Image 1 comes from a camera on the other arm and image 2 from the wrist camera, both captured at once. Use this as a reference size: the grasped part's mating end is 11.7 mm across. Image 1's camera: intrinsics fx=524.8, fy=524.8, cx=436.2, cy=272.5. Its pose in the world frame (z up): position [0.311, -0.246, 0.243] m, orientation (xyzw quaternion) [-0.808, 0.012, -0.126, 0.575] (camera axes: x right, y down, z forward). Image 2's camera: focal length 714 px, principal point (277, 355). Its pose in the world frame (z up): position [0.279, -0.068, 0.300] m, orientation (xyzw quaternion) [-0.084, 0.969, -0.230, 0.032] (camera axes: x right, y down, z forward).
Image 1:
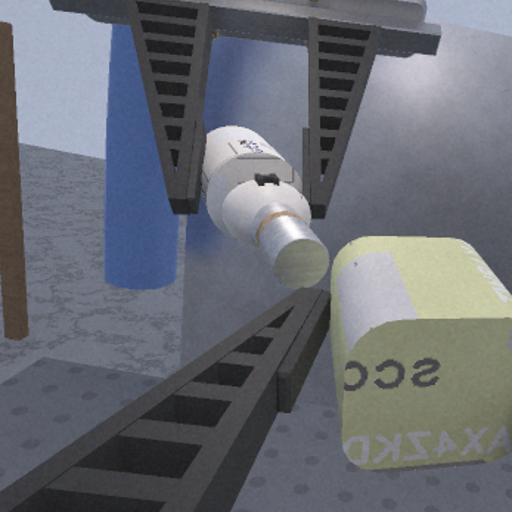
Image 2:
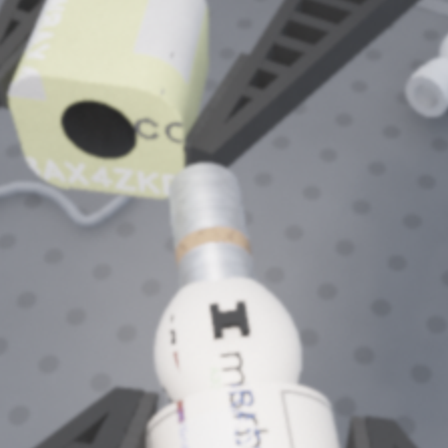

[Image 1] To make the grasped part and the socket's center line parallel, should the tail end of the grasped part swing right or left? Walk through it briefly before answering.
Leading end at (302, 264)
50 mm back along its center line: (253, 193)
If it were straight, that would be at (300, 195)
The difference has a component of 44.1 px left
At about 3.65 px/mm, that's 44.1 / 3.65 = 12.1 mm
Its tail end leans asin(12.1 / 50) = 14° that way, so its leading end points right
Answer: right
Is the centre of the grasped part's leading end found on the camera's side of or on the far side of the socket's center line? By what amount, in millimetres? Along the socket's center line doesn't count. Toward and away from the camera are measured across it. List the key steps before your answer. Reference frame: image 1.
Image 1: leading end at (302, 264), socket at (406, 286)
Image 2: leading end at (203, 188), socket at (99, 131)
Let g be the gap along the axis, d the offset away from image 1's camera, and s the offset to the right in image 1
s ≈ -19.0 mm
In image 1 it looks 12.4 mm out along the axis: 0.47 g - 0.86 d - 0.17 s = 12.4
In image 2 it looks 2.5 mm out along the axis: 0.71 g + 0.7 d + 0.06 s = 2.5
Solving: g = 10.2 mm, d = -5.1 mm
Answer: camera's side, 5.1 mm
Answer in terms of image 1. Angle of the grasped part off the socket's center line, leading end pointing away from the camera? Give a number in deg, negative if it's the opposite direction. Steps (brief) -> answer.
Leading end at (302, 264)
50 mm back along its center line: (253, 193)
If it were straight, that would be at (300, 195)
The difference has a component of 12.1 px towards the camera
At about 3.5 px/mm, that's 12.1 / 3.5 = 3.5 mm
Its tail end leans asin(3.5 / 50) = 4° that way, so its leading end points away from the camera
Answer: 4
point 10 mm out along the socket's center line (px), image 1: (397, 266)
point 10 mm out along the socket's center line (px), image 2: (86, 172)
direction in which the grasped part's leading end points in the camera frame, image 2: [-0.16, -0.86, 0.49]
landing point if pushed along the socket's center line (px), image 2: (211, 144)
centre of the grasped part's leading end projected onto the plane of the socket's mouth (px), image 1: (302, 286)
